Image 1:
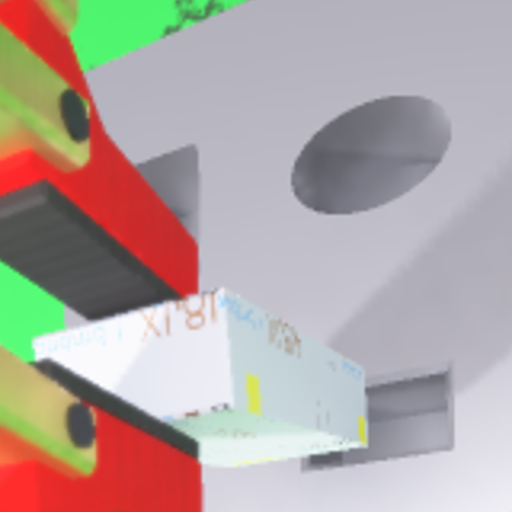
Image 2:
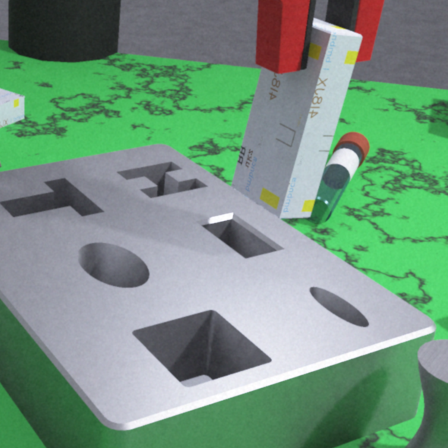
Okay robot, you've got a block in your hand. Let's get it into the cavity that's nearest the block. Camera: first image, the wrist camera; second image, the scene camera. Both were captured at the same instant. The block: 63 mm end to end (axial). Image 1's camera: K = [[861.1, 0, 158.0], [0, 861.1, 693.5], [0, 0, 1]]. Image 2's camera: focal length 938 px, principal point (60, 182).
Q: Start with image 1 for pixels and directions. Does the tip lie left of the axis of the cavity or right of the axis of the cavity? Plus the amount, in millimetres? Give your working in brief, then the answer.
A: Tip at (294, 420), cavity at (373, 419)
Gap along the axis ≈ 16.9 mm
Pushed straight in, it lands at (323, 442)
Its miss has a component of 50.2 px left
Scale that way ≈ 4.96 px/mm
Offset = 50.2 / 4.96 = 10.1 mm
Final answer: Left, 10.1 mm

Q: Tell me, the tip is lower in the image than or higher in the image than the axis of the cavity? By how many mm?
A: Lower, 3.3 mm

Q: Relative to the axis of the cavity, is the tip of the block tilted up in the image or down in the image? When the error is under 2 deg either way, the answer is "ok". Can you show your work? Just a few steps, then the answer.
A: Tip at (294, 420)
50 mm back along its center line: (173, 384)
If it were straight, that would be at (167, 319)
The difference has a component of 64.0 px down in the image
At about 7.42 px/mm, that's 64.0 / 7.42 = 8.6 mm
Its rear end leans asin(8.6 / 50) = 10° that way, so its tip points up in the image
Final answer: Up

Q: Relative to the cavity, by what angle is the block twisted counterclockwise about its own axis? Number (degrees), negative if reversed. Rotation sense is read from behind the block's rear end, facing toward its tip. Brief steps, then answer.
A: Across its tip, its midline runs from (292, 385) to (297, 454)
Matched to the cavity, that would run from (292, 385) to (297, 454)
So it's rolled about 0°
Final answer: 0

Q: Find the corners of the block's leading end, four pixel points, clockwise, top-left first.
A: (228, 398), (361, 371), (366, 443), (233, 464)

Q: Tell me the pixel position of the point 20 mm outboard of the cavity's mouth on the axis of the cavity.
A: (343, 388)

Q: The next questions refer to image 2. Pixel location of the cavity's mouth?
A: (238, 234)

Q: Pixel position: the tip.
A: (269, 202)

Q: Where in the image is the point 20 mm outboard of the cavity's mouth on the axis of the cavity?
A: (245, 184)

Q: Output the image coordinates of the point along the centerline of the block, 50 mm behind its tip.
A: (307, 61)

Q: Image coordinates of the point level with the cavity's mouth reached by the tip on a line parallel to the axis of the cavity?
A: (263, 245)
